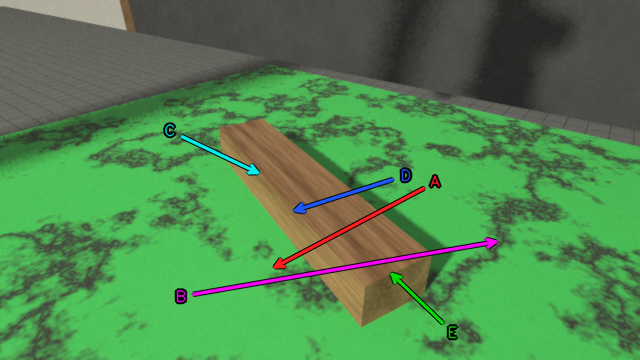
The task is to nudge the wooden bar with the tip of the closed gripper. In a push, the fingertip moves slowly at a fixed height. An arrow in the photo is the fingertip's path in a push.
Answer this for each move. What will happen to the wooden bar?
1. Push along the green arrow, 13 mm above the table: It slides along with almost no turn.
